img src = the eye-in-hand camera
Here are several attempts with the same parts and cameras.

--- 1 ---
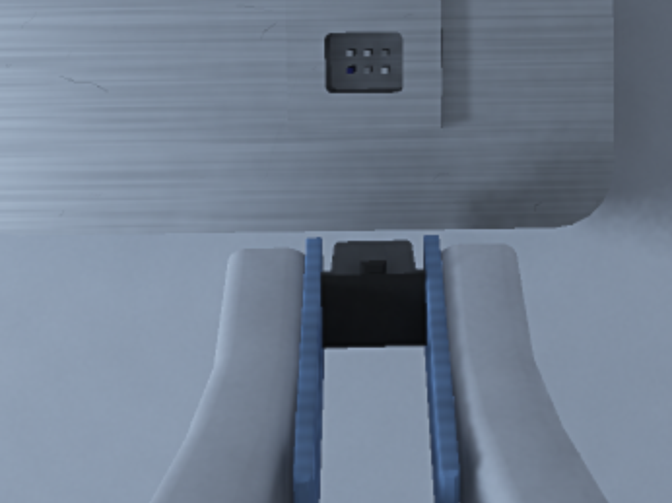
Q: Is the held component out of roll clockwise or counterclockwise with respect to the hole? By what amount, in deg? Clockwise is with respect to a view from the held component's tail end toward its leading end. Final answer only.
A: 0°

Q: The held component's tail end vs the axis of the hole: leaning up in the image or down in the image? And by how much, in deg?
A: 0°

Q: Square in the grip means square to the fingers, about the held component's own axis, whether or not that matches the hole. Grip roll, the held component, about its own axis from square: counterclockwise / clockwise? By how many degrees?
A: 0°

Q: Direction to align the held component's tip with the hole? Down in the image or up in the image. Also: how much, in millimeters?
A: Up, 21.9 mm

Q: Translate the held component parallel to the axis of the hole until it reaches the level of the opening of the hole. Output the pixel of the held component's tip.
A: [377, 254]

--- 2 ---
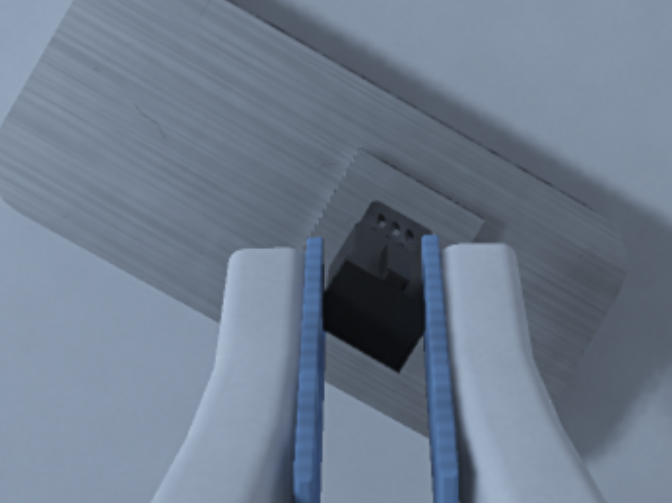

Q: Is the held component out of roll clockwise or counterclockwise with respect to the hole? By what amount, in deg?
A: Clockwise, 1°

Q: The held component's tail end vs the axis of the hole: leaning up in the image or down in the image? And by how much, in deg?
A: Down, 5°

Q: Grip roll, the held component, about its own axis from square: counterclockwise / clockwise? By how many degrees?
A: Clockwise, 32°

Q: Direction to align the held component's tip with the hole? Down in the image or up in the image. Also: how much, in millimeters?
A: Down, 0.6 mm

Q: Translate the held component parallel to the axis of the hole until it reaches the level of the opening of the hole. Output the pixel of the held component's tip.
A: [372, 235]

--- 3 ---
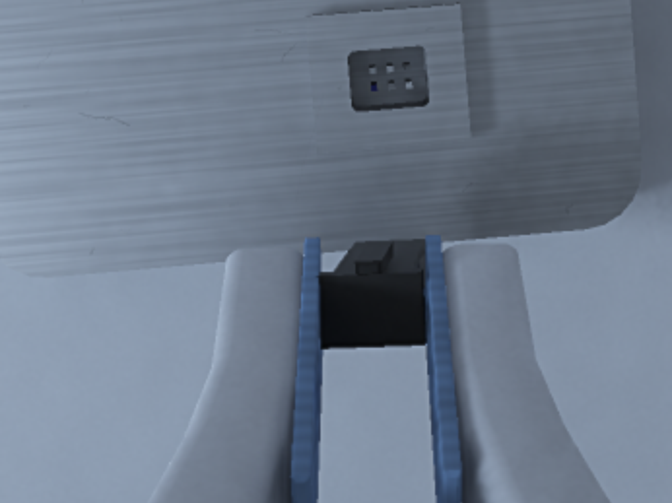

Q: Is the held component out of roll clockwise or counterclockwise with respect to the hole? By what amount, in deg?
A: Clockwise, 2°

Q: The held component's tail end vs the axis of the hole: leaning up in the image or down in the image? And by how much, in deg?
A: 0°

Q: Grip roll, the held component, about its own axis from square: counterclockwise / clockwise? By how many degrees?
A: Counterclockwise, 2°

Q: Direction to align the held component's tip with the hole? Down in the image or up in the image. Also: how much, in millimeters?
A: Up, 20.0 mm

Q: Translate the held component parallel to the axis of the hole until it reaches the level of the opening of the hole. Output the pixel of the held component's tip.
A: [391, 254]

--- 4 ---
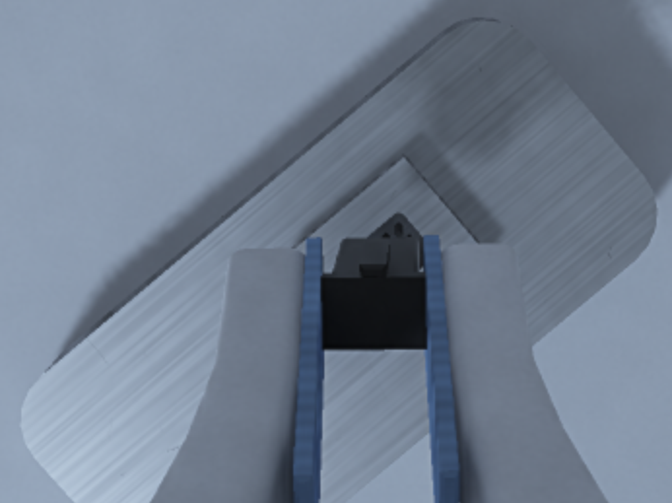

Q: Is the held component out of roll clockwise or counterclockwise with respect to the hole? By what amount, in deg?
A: Clockwise, 39°

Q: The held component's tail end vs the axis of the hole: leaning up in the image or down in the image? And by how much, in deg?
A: Down, 1°

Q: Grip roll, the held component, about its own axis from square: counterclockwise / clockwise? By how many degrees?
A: 0°

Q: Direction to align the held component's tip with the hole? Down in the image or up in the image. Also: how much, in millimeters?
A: Down, 1.2 mm

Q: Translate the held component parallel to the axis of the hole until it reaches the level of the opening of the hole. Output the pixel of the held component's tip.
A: [381, 246]
